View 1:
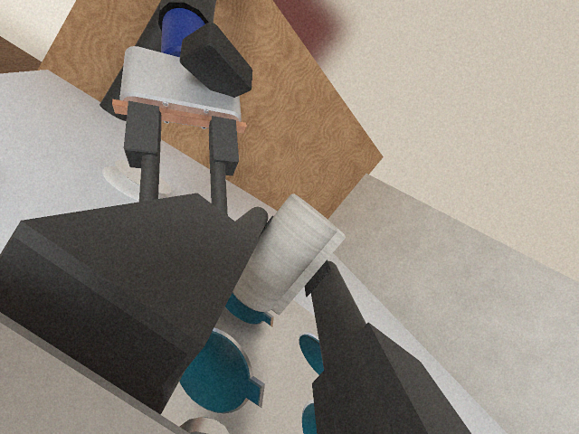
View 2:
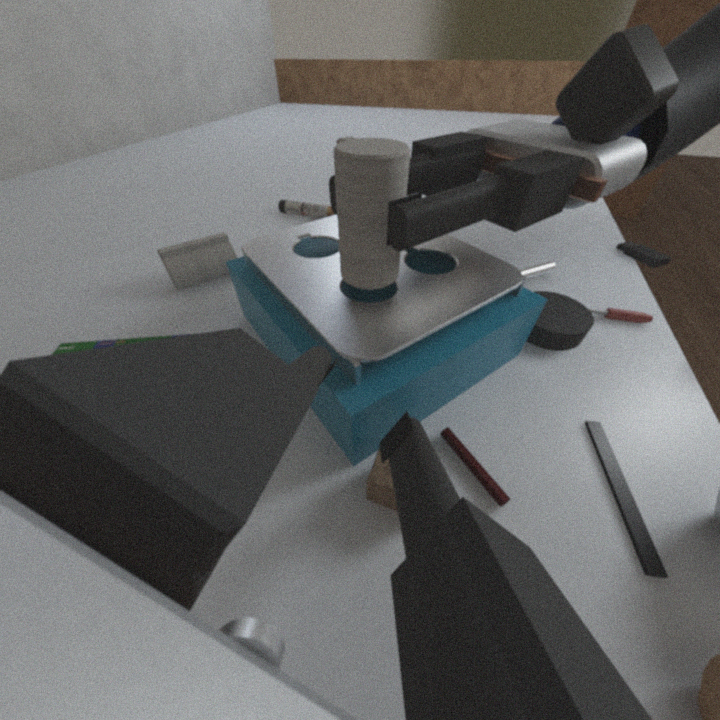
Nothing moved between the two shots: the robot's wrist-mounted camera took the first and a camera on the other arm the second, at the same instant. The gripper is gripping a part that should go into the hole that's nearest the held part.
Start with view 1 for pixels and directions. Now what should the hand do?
It's lined up and straight, so slide it straight in.
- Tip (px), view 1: (249, 291)
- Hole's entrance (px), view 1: (242, 299)
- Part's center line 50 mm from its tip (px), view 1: (301, 228)
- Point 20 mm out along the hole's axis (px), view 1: (262, 275)
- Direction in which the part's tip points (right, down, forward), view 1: [-0.62, 0.77, 0.14]
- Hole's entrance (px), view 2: (369, 285)
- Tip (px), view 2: (369, 274)
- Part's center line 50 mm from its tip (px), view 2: (371, 178)
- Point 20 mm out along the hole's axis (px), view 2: (369, 253)
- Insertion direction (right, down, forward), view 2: [0.01, 0.69, 0.72]
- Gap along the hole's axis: 0.0072 m
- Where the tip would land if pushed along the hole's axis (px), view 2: (369, 285)
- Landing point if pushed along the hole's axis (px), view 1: (242, 299)
